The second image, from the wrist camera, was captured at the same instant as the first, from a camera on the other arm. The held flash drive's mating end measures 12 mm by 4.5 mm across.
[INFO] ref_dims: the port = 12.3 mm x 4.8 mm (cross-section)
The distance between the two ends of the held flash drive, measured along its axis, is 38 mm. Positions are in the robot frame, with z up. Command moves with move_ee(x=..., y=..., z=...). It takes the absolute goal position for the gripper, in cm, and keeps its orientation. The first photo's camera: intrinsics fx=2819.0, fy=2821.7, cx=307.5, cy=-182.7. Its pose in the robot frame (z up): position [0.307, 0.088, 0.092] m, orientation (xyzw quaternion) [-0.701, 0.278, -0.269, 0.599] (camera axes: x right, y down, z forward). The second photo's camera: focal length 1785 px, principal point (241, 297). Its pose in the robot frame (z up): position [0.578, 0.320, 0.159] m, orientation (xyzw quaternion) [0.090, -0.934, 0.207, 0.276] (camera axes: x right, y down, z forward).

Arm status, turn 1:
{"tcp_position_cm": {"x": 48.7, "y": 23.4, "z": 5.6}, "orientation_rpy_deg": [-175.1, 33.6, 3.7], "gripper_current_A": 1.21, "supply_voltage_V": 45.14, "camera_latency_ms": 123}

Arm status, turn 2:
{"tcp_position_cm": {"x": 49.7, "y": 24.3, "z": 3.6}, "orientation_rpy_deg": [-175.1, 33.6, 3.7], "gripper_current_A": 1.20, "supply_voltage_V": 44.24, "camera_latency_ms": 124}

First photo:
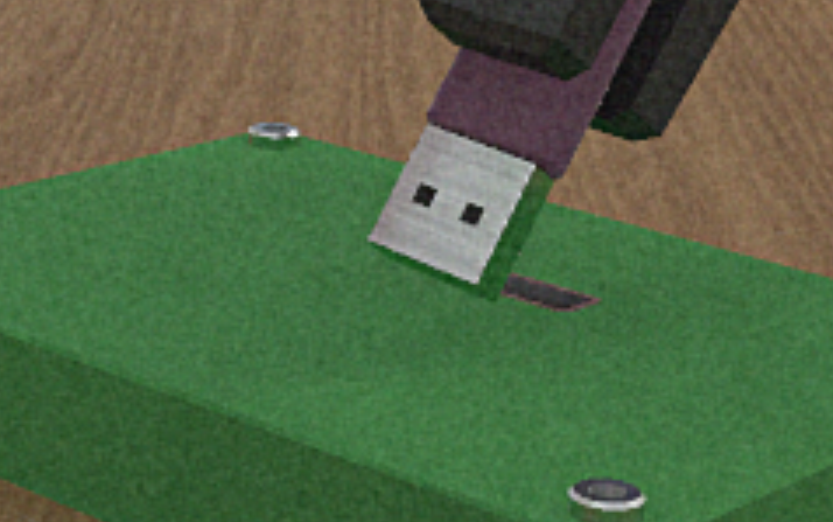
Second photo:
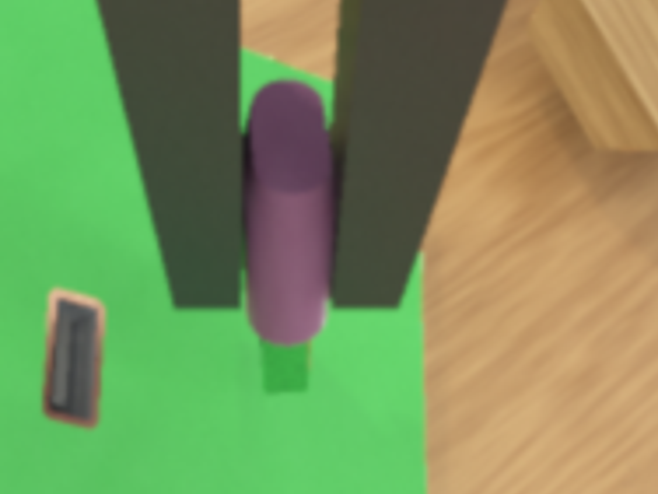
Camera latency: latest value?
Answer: 124 ms

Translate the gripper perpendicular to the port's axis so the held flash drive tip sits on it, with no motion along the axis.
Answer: move_ee(x=51.7, y=24.8, z=3.6)

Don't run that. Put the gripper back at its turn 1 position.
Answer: move_ee(x=48.7, y=23.4, z=5.6)

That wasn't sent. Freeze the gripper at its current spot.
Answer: move_ee(x=49.7, y=24.3, z=3.6)
